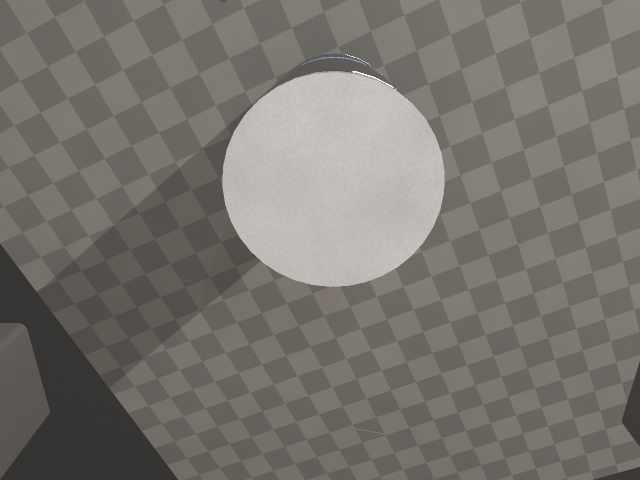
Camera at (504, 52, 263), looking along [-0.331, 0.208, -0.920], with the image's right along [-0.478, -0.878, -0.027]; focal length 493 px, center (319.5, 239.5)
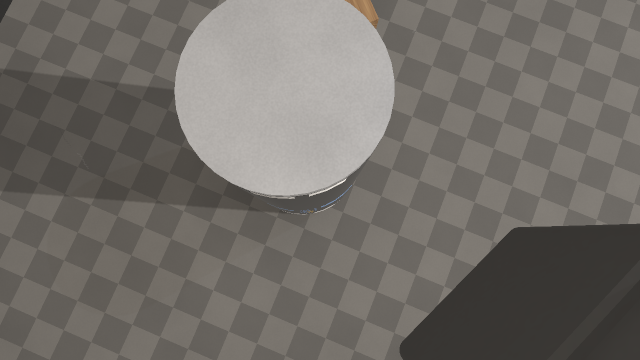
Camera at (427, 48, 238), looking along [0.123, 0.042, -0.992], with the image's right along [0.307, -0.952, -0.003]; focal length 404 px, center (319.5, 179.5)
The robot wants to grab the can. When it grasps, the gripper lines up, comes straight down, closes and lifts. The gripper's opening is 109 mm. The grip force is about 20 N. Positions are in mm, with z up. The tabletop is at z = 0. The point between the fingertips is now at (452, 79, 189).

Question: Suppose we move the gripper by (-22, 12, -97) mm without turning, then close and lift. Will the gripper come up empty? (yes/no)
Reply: yes

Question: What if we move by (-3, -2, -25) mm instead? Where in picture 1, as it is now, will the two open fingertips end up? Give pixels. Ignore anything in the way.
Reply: (115, 310) and (585, 315)

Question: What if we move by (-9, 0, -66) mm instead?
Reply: (173, 258) and (522, 261)

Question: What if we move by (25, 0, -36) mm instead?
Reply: (51, 197) and (517, 199)

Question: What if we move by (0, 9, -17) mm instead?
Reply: (53, 335) and (547, 341)
